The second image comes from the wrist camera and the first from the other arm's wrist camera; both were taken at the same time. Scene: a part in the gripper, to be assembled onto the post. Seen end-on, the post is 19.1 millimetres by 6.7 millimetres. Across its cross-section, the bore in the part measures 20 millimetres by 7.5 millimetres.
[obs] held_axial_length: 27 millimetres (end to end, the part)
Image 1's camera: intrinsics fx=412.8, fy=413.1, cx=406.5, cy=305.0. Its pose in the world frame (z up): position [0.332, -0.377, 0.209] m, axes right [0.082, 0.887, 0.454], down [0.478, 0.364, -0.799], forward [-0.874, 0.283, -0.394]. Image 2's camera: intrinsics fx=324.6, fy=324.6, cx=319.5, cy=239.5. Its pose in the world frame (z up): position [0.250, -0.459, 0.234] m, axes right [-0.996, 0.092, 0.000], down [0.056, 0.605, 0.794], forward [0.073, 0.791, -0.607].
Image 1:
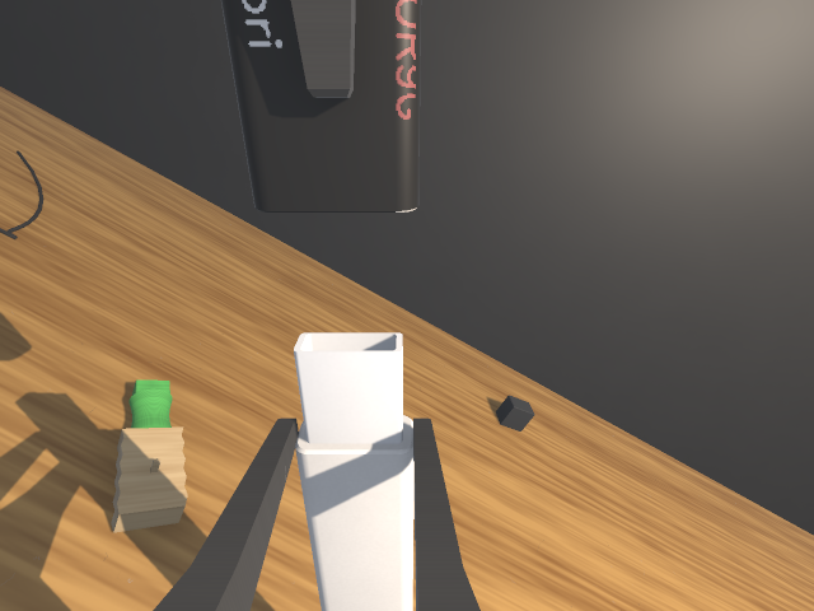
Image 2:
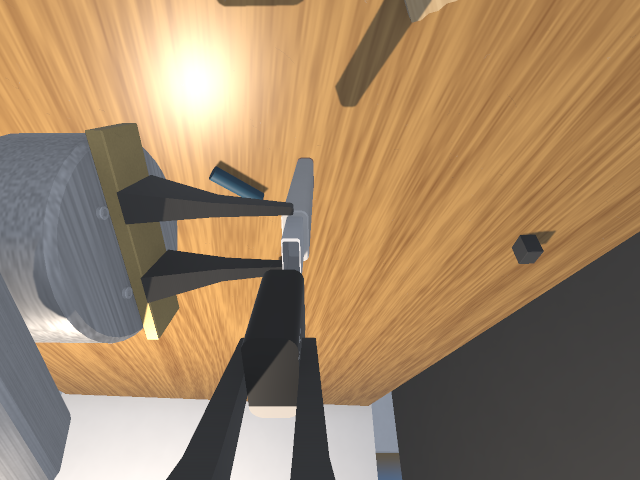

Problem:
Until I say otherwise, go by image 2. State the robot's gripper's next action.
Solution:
It's lined up and straight, so guide it straight on.
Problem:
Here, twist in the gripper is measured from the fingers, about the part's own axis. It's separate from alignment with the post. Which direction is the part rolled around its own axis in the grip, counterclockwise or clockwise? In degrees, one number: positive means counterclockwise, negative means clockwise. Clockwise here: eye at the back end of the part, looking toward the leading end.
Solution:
0.0
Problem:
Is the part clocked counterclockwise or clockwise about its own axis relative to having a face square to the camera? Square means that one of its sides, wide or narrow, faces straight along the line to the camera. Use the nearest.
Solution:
counterclockwise
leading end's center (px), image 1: [339, 204]
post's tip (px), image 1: [349, 341]
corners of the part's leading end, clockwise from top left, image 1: [248, 213], [272, 196], [417, 196], [419, 213]
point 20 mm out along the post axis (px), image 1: [342, 234]
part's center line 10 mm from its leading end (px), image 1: [334, 133]
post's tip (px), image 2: [291, 262]
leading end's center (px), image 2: [284, 304]
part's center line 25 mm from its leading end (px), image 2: [273, 373]
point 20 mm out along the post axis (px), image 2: [286, 294]
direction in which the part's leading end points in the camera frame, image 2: [0.00, -0.43, 0.90]
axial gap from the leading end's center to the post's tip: 24.8 mm
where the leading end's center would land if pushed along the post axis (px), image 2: [291, 262]
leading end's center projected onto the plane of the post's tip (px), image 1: [349, 341]
